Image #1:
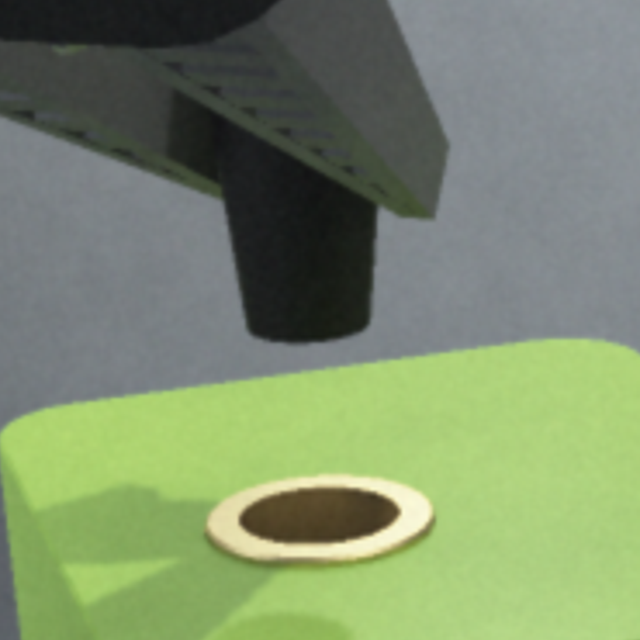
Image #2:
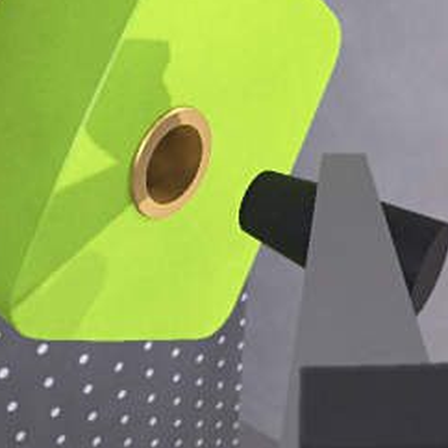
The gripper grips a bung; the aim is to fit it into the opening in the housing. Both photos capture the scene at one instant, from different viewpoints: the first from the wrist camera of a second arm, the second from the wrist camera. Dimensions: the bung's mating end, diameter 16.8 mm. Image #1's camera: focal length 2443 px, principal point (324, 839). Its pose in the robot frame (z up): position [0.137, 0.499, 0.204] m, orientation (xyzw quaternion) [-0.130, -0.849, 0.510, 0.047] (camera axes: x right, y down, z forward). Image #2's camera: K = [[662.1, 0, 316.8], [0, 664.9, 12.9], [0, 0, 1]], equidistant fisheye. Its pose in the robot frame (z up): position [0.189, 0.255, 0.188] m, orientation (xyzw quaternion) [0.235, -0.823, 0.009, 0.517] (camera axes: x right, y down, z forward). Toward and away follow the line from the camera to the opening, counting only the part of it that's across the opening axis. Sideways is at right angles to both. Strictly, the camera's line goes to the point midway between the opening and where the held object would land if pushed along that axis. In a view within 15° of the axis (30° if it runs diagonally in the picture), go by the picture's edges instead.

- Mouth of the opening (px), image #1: (319, 515)
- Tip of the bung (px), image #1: (308, 324)
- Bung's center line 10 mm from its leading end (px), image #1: (303, 228)
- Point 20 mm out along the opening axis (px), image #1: (309, 333)
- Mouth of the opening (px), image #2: (175, 164)
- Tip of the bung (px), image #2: (258, 201)
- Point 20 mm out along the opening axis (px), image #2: (254, 201)
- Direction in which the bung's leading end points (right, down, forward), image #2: [-0.86, -0.23, 0.47]
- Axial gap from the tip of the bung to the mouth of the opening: 20.9 mm
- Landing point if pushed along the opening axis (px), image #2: (176, 163)
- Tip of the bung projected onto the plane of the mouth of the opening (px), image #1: (319, 514)
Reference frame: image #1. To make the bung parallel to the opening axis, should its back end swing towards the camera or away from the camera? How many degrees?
0°
